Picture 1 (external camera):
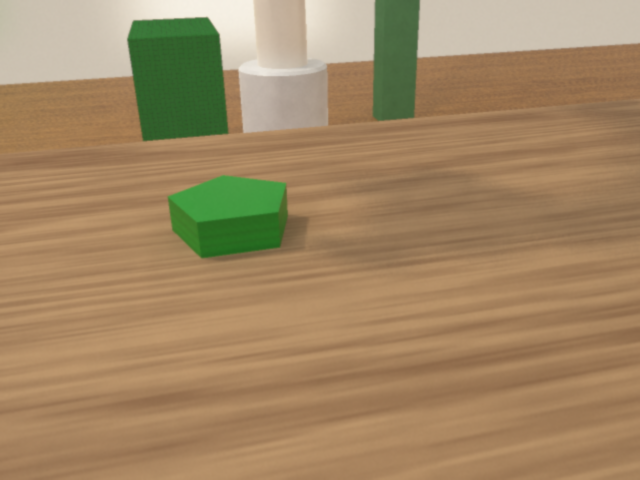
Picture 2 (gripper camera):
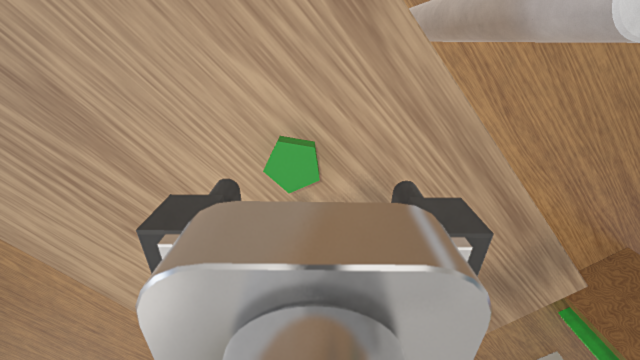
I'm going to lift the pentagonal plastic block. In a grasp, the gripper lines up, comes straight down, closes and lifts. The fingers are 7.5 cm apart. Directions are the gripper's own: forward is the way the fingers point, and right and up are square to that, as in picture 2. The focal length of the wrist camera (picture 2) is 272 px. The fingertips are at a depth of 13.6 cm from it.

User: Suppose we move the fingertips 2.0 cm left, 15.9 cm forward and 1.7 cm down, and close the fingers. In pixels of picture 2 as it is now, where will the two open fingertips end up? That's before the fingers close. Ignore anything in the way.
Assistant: (262, 133) and (333, 134)

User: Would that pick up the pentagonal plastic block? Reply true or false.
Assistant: false

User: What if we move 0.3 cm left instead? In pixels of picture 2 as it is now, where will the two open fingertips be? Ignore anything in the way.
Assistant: (235, 196) and (385, 198)

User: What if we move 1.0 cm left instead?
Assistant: (220, 196) and (371, 198)

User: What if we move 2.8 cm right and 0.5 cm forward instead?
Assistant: (298, 192) and (443, 194)

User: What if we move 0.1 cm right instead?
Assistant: (244, 196) and (394, 198)

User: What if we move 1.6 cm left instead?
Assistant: (209, 196) and (359, 198)

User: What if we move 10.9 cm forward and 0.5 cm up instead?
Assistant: (273, 126) and (361, 127)

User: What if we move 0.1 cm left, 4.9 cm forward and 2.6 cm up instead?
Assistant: (255, 120) and (376, 122)

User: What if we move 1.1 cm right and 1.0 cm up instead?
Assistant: (262, 179) and (416, 181)
